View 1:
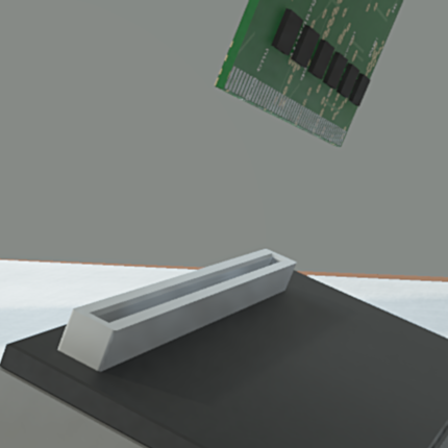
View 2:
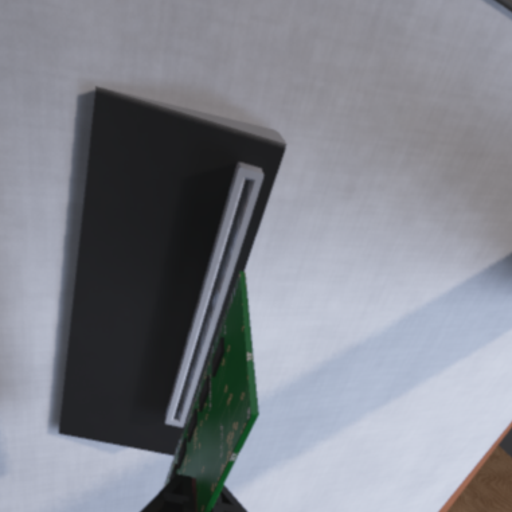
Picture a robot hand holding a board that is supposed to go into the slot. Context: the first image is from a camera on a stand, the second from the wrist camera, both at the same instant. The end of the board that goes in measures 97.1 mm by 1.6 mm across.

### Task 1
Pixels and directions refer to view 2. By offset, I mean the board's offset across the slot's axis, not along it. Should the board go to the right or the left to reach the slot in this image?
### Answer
The right
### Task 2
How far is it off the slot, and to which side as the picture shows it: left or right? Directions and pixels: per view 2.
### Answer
4 mm to the left
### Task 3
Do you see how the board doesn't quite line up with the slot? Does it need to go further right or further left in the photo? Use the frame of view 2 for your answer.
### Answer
It needs to go further right.
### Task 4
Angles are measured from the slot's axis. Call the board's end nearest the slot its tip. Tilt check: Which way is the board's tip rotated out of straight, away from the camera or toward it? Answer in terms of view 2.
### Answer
The tip is rotated 6° toward the camera.
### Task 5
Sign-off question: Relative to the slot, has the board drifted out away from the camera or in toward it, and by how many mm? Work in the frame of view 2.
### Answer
Out away from the camera, 12 mm
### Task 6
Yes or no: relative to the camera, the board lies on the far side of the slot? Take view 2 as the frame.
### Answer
Yes
